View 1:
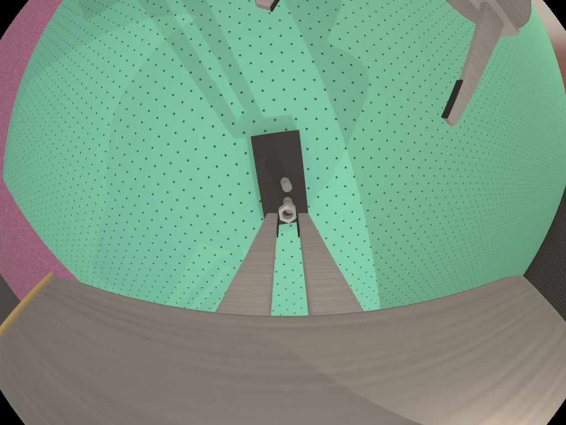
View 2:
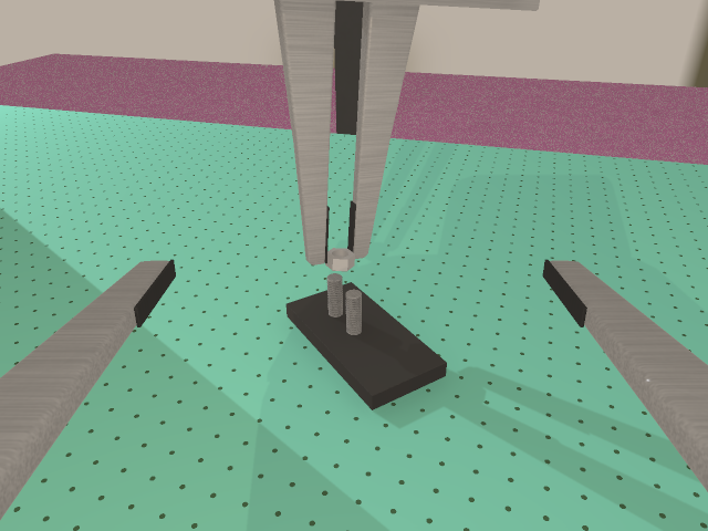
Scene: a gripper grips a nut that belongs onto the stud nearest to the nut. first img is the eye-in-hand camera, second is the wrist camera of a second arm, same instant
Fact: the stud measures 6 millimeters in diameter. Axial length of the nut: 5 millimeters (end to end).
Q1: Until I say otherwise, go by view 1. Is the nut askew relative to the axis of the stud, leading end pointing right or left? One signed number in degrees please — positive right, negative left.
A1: 5.5
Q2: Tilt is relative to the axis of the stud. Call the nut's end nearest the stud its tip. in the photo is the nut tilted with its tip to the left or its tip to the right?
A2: right
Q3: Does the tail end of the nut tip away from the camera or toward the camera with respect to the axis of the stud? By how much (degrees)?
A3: away, 0.5 deg
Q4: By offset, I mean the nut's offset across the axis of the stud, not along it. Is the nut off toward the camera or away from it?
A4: toward
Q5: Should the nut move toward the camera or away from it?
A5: away
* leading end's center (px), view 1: (287,211)
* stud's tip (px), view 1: (290,209)
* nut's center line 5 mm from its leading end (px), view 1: (287,214)
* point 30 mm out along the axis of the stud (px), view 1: (296,230)
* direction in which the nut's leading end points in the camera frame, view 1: [0.00, -0.40, 0.92]
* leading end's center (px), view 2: (339,265)
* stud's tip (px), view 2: (334,277)
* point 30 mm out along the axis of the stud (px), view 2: (332,204)
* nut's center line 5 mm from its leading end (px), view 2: (340,253)
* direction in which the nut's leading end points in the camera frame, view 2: [-0.06, 0.90, 0.44]
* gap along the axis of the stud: 4.7 mm
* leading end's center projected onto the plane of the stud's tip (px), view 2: (340,276)
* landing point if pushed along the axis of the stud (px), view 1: (286,208)
